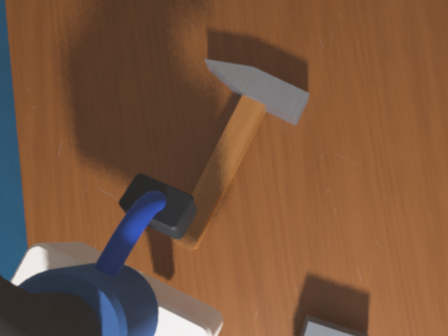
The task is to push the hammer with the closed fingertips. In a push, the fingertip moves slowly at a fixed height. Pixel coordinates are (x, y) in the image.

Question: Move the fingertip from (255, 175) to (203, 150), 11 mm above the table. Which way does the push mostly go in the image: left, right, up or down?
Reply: left

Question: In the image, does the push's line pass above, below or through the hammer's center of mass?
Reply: Below it

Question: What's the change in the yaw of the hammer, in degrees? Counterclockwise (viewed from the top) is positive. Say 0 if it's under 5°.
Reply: -31
